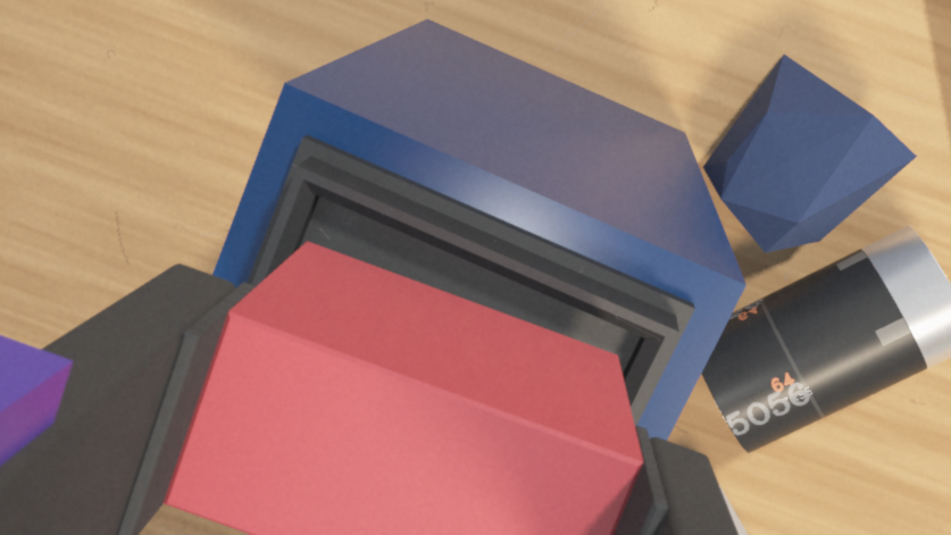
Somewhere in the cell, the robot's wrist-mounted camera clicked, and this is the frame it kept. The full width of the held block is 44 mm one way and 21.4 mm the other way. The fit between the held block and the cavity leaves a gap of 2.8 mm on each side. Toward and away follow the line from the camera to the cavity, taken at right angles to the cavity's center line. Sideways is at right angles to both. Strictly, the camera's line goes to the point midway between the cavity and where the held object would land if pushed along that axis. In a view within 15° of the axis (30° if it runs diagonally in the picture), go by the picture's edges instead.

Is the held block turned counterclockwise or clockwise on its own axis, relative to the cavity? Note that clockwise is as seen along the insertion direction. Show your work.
Across its leading end, its midline runs from x=285, y=315 to x=585, y=424
Matched to the cavity, that would run from x=288, y=307 to x=582, y=432
So it's rolled about 3° counterclockwise
So: counterclockwise
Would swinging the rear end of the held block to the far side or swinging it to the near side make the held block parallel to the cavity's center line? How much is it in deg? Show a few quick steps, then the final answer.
If it were straight, the held block would be seen about 23° from end-on
It's seen about 18° from end-on
Its rear end leans 23 - 18 = 5° to the near side, so its leading end points to the far side
So: 5 deg to the far side
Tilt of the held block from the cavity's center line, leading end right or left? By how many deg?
1 deg left
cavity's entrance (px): x=442, y=356
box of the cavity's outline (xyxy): [245, 198, 645, 505]
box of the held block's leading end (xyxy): [261, 245, 613, 491]
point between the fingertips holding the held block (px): x=413, y=445
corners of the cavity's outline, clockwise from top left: x=311, y=198, x=645, y=343, x=566, y=505, x=245, y=368
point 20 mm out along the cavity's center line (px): x=418, y=415
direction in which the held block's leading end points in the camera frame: [0.01, -0.15, 0.99]
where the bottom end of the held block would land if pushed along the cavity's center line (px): x=441, y=356
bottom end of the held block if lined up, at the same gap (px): x=436, y=369
